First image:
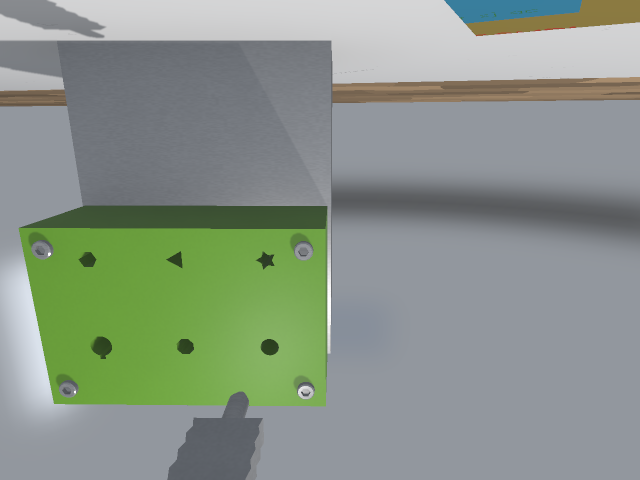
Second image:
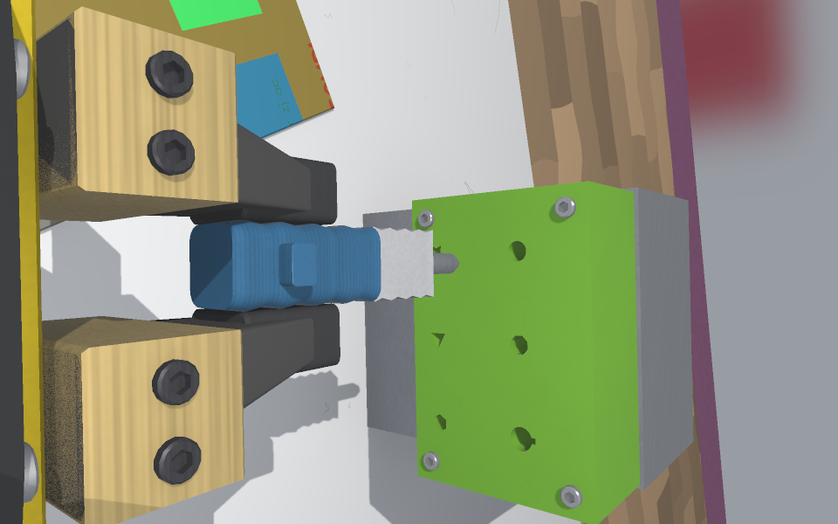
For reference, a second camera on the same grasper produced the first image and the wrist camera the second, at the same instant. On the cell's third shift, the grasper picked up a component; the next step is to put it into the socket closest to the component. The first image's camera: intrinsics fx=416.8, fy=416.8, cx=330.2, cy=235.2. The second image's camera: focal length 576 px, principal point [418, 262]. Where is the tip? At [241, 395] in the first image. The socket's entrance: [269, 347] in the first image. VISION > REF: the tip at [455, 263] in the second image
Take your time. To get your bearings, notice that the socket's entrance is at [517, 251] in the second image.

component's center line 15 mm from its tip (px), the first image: [223, 446]
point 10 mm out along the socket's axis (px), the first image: [263, 368]
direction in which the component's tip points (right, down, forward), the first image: [0.00, -0.24, 0.97]
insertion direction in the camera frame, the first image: [0.01, -0.26, 0.96]
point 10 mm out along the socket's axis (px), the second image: [495, 251]
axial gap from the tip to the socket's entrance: 23 mm
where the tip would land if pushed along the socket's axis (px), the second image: [510, 261]
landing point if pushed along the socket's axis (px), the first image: [259, 340]
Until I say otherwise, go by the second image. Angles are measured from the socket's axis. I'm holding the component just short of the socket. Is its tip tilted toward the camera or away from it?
Toward the camera.
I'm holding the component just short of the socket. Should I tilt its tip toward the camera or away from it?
Away from the camera.
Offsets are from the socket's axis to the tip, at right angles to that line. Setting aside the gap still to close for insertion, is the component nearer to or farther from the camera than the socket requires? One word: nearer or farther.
farther
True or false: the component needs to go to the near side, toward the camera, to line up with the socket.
True
